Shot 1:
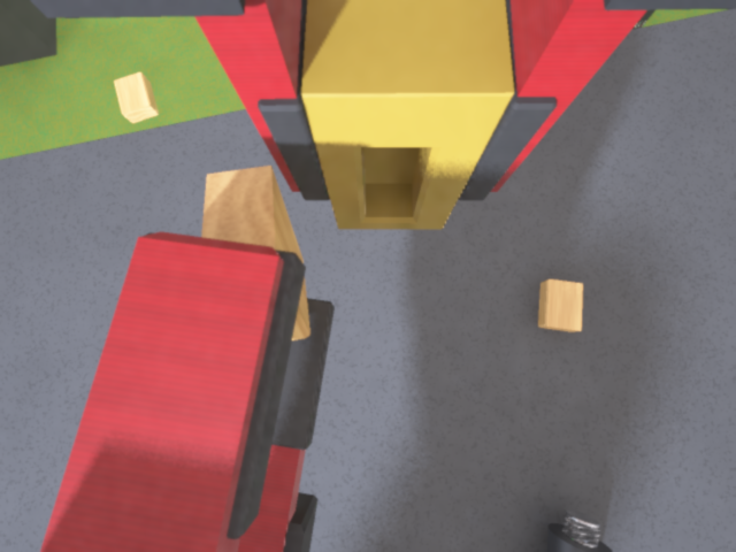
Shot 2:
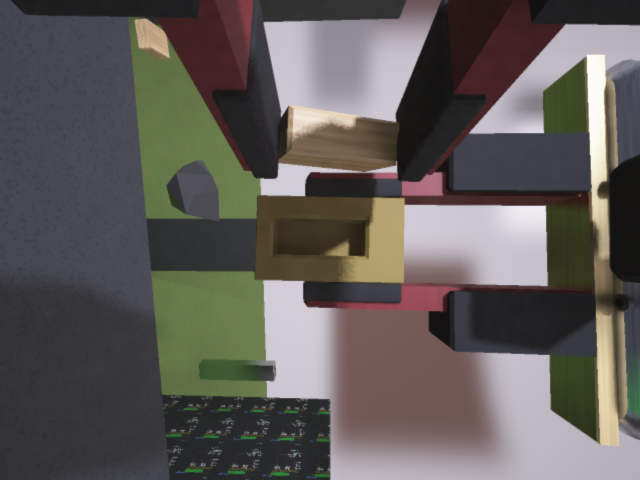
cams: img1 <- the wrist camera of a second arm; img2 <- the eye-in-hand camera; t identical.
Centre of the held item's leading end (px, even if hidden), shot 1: (263,221)
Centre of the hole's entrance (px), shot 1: (391,193)
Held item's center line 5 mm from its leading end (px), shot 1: (264,241)
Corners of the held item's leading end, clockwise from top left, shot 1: (215,173), (267,166), (298,254), (261,260)
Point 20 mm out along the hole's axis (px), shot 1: (392,291)
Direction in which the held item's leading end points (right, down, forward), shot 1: [-0.17, -0.85, 0.50]
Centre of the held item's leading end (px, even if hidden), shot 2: (321,150)
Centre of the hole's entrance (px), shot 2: (319,236)
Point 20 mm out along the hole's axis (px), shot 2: (319,230)
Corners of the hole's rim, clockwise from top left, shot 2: (273,217), (366,219), (365,256), (272,254)
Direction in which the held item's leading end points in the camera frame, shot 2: [-0.28, -0.14, 0.95]
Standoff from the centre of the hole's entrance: 6.0 mm
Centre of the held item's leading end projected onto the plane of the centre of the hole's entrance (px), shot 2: (321,157)
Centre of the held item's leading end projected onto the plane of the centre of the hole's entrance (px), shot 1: (266,193)
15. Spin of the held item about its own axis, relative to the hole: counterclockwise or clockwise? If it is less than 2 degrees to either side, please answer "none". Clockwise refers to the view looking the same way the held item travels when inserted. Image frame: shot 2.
none
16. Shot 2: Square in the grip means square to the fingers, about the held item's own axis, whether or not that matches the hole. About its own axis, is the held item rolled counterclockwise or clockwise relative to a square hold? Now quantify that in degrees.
Clockwise, 2.5 degrees
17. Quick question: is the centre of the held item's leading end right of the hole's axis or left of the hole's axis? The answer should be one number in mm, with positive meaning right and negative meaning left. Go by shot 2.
+0.7
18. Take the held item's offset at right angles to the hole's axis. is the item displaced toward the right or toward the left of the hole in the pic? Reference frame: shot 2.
toward the right
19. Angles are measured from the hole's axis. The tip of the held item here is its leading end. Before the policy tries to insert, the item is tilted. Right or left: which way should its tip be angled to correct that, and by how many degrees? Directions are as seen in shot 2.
Right, 16.7 degrees
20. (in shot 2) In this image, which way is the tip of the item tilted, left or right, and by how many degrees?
Left, 16.7 degrees
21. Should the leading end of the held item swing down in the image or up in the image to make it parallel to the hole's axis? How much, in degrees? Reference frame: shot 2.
Down, 11.1 degrees
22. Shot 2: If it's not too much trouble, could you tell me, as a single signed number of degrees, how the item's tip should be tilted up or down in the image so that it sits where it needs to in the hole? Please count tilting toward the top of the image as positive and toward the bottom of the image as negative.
-11.1°
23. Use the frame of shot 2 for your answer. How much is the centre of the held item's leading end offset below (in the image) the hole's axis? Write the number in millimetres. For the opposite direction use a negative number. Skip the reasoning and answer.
-25.3
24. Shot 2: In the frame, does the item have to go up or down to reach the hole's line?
It has to go down in the frame.
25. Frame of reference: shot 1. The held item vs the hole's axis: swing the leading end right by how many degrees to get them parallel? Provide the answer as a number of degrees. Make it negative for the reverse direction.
+8.2
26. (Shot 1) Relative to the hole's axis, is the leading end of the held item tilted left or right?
Left
